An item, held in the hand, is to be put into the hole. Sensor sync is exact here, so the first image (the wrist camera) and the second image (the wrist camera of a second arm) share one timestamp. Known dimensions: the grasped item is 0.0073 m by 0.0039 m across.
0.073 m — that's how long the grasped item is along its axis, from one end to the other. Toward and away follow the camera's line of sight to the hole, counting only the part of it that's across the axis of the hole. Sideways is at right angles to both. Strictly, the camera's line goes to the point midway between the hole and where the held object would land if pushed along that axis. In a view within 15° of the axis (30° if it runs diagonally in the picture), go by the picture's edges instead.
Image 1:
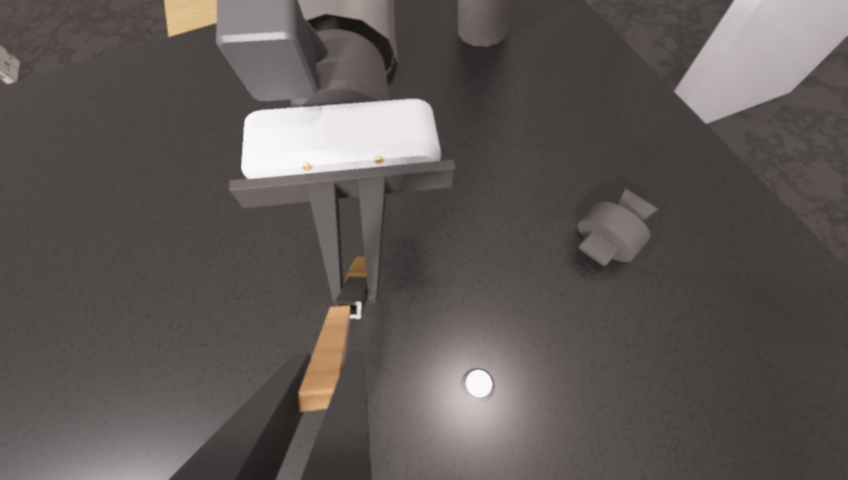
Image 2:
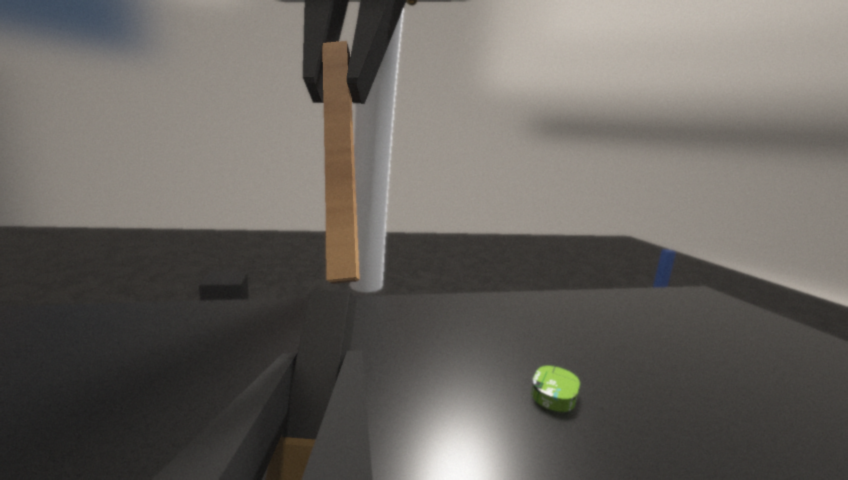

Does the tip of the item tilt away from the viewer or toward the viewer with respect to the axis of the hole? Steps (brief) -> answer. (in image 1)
Tip at [340, 311]
50 mm back along its center line: [328, 358]
If it were straight, that would be at [302, 387]
The difference has a component of 34.4 px toward the viewer
At about 3.52 px/mm, that's 34.4 / 3.52 = 9.8 mm
Its tail end leans asin(9.8 / 50) = 11° that way, so its tip points away from the viewer
Answer: Away

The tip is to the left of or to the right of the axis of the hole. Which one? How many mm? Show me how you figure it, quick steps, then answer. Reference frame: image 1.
Tip at [340, 311], hole at [347, 309]
Gap along the axis ≈ 3.3 mm
Pushed straight in, it lands at [341, 307]
Its miss has a component of 5.9 px to the left
Scale that way ≈ 2.55 px/mm
Offset = 5.9 / 2.55 = 2.3 mm
Answer: 2.3 mm left

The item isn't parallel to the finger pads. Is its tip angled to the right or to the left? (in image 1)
Left

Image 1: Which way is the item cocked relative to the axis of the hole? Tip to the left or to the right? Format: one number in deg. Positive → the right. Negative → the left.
-3

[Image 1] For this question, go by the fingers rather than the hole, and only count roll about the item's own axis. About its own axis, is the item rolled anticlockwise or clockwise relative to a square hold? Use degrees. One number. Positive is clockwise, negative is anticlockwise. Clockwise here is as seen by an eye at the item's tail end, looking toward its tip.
-1
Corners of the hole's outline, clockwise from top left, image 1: [337, 304], [357, 305], [357, 315], [337, 314]
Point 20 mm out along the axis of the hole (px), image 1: [337, 332]
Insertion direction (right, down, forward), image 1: [-0.02, -0.21, 0.98]
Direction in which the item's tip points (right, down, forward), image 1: [-0.16, -0.06, 0.99]
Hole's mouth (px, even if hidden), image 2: [333, 295]
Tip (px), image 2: [343, 281]
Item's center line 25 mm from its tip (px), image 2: [340, 190]
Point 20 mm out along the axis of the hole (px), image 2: [345, 223]
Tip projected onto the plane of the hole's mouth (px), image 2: [341, 294]

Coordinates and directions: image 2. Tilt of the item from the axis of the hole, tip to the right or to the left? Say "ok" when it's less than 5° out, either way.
Right

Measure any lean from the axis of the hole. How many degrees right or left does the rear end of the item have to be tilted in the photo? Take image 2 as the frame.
10° right.

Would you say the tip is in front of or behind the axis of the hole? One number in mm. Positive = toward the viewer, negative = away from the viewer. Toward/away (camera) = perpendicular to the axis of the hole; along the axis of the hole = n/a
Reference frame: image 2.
1.5

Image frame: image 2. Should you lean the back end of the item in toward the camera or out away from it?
away

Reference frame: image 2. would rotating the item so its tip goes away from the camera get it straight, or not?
no
